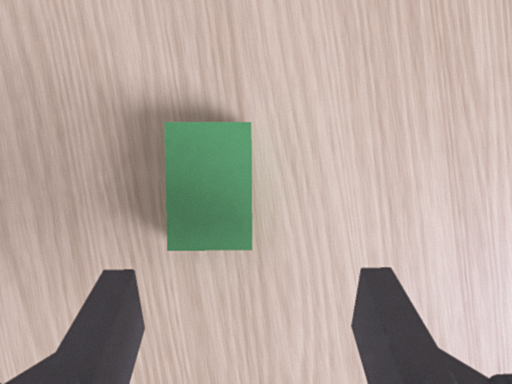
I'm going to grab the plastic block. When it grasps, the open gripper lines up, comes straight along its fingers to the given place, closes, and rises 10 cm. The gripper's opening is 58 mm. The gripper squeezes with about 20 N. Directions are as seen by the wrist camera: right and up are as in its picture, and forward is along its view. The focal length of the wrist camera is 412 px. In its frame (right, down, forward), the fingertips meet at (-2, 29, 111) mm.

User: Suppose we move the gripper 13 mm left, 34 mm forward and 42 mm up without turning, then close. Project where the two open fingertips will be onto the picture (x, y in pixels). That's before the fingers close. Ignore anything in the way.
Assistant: (131, 156) and (296, 156)

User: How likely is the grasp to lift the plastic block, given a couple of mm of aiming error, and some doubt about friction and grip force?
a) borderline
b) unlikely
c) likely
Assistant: c

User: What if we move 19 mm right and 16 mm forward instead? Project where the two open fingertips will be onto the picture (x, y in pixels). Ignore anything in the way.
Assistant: (217, 287) and (404, 285)

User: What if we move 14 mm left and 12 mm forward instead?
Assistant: (104, 289) and (298, 288)

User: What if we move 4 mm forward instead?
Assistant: (144, 297) and (352, 295)

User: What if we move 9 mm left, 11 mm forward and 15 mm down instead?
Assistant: (121, 342) and (316, 339)
